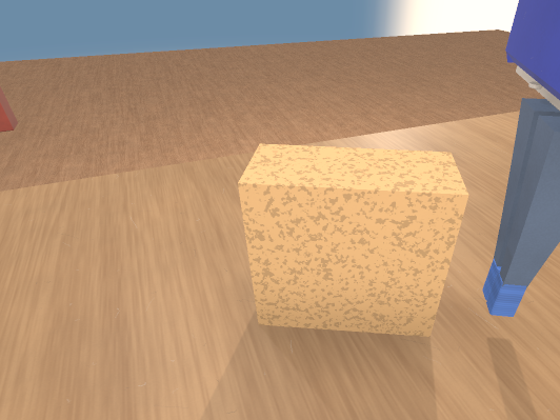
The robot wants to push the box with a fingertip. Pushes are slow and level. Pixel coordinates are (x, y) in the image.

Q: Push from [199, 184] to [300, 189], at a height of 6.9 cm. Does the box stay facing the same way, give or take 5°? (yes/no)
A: yes
